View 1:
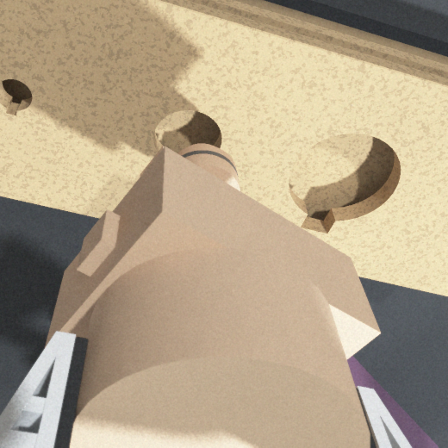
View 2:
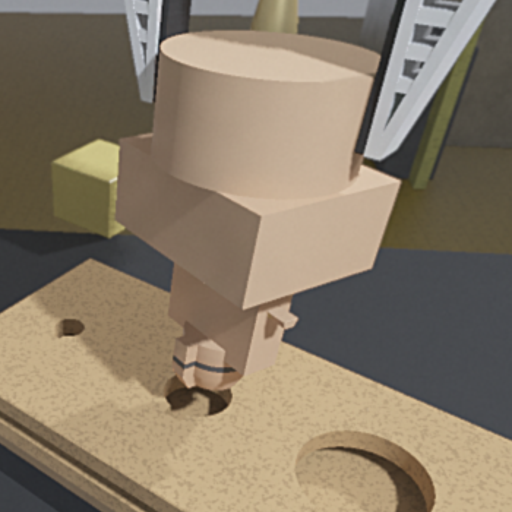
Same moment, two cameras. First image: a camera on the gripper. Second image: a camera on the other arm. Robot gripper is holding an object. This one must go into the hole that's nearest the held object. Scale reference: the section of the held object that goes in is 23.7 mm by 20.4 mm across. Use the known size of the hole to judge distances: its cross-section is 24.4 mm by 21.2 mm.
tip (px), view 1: [200, 165]
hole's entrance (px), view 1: [187, 139]
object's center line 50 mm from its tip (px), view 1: [209, 292]
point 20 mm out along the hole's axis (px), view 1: [187, 180]
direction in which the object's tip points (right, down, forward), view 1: [-0.02, -0.50, 0.87]
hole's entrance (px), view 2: [197, 392]
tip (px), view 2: [212, 373]
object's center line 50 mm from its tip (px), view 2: [242, 210]
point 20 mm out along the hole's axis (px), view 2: [204, 341]
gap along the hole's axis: 1.06 cm
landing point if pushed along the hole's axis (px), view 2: [208, 400]
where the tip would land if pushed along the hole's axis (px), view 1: [200, 145]

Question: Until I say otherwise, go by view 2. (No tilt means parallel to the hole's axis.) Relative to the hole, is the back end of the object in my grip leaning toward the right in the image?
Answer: Yes

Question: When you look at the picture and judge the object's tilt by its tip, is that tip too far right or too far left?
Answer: The tip is too far left.

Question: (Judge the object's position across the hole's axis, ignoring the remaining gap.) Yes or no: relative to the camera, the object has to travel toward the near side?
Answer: No

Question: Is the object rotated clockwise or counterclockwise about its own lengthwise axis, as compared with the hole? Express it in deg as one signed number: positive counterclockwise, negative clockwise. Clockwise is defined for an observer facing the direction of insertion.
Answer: -18.6

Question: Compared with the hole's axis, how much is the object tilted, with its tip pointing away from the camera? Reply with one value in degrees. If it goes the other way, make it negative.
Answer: -3.8

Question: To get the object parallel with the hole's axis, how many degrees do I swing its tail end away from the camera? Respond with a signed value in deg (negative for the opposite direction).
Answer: -3.8

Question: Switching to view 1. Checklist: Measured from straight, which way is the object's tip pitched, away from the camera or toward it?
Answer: The tip is pitched 4.0° away from the camera.

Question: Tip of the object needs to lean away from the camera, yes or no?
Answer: No
